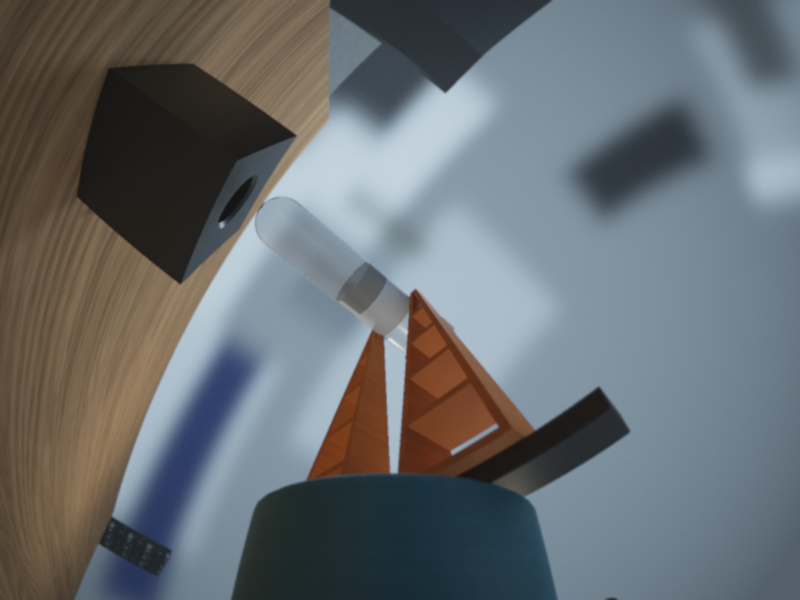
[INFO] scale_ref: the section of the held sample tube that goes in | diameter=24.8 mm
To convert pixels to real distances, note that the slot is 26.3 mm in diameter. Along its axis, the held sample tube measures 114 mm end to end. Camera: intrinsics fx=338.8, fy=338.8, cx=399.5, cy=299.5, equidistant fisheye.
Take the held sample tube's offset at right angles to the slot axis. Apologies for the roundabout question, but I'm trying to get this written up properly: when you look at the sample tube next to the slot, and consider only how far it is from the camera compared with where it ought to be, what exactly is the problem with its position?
It's too far from the camera
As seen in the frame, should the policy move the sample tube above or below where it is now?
Below
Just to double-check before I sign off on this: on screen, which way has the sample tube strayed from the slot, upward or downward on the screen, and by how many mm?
Upward, 4.7 mm
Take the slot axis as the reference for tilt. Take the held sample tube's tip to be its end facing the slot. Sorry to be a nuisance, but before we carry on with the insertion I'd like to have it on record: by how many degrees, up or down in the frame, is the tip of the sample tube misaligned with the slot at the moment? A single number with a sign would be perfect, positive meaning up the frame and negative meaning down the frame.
+3°
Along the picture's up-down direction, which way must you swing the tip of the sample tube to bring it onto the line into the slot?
Downward
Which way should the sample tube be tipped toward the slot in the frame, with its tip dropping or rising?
dropping
